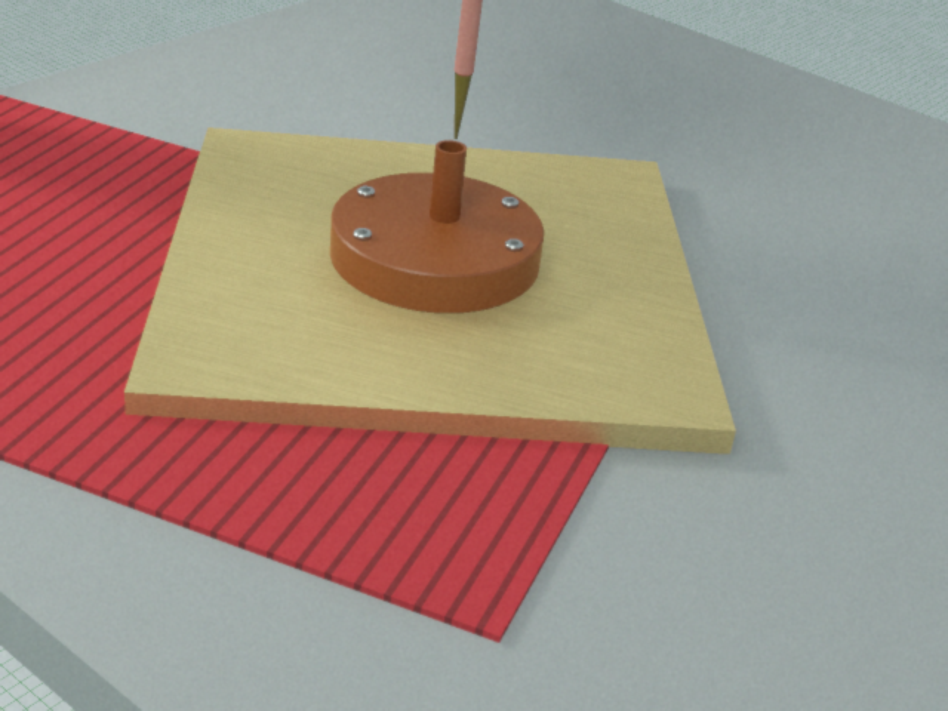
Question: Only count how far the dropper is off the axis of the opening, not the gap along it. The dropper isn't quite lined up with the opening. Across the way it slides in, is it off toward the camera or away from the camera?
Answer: away
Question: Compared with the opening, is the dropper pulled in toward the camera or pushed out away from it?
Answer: Pushed out
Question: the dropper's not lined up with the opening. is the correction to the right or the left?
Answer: to the left
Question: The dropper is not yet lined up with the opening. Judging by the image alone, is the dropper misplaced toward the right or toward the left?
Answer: Toward the right
